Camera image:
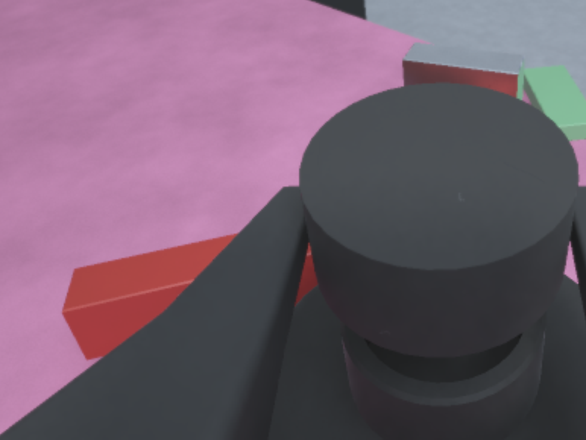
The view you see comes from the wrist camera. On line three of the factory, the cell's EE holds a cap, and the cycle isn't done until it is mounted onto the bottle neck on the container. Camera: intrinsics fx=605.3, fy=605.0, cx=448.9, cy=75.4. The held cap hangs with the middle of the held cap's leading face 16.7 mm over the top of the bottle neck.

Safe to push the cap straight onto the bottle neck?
Yes. It's lined up and straight, so guide it straight on.
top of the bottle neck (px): [443, 303]
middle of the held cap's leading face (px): [440, 243]
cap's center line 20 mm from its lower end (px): [439, 163]
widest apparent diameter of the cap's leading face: 251 px
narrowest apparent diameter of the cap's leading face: 196 px
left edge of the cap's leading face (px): [315, 246]
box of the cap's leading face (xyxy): [314, 161, 565, 357]
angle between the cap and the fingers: 90°
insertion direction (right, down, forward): [0.02, 0.86, 0.51]
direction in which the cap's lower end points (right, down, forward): [0.00, 0.84, 0.54]
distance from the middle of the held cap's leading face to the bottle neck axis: 0.5 mm
